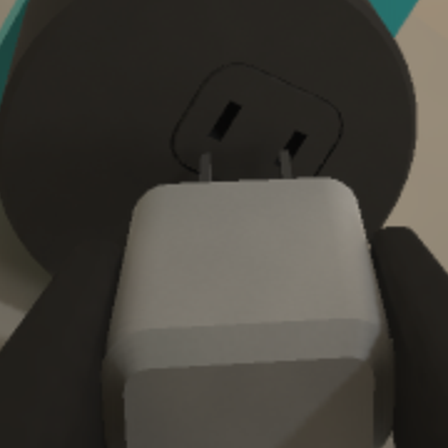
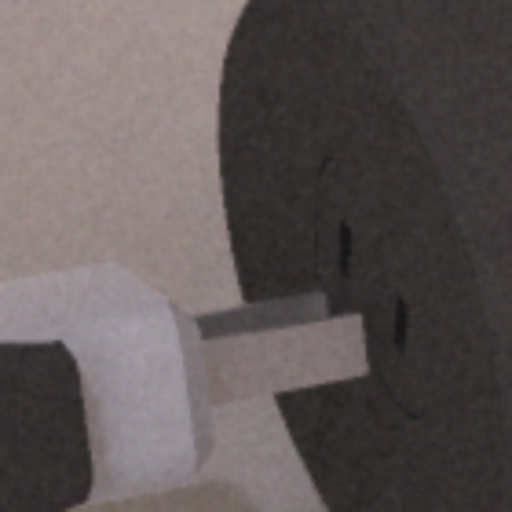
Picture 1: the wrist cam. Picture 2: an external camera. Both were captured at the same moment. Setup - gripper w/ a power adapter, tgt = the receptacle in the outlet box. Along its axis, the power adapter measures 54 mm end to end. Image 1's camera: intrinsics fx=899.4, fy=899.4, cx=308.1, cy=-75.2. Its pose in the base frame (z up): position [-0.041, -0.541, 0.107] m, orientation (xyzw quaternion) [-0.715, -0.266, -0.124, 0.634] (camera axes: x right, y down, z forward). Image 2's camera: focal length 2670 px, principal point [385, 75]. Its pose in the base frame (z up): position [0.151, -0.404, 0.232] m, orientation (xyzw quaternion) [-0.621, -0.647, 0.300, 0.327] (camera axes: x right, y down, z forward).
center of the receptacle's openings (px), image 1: [258, 135]
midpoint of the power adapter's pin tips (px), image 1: [245, 168]
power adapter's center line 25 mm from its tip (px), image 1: [247, 258]
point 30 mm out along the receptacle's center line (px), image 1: [289, 251]
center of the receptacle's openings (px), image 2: [372, 287]
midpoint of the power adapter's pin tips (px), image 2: [347, 330]
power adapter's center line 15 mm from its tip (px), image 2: [207, 357]
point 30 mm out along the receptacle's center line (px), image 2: [99, 370]
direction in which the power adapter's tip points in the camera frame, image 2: [0.94, -0.15, 0.29]
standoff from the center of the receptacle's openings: 2.7 mm
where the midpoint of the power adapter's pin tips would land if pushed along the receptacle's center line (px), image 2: [370, 323]
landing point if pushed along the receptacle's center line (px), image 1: [243, 159]

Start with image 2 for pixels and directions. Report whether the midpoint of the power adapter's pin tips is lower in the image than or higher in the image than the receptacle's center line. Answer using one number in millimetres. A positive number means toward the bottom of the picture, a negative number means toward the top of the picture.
3.5

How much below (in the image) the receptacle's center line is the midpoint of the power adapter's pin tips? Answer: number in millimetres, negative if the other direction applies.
3.5

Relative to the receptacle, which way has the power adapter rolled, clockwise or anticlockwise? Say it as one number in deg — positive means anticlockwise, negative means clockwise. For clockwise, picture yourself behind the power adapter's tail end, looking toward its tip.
31

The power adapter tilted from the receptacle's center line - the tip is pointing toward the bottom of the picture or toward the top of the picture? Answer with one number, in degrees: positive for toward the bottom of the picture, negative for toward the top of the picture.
6

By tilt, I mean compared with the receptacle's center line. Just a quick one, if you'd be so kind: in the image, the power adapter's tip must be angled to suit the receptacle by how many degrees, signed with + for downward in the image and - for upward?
-6°

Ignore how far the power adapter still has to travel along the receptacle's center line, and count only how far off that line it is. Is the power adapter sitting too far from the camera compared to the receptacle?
Yes

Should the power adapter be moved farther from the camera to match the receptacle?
No

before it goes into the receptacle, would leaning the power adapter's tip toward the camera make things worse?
yes

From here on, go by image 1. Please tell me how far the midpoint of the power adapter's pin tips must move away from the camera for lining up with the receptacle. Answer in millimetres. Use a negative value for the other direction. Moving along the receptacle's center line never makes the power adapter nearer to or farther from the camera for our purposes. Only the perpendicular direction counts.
-3.7

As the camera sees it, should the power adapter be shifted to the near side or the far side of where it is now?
the near side
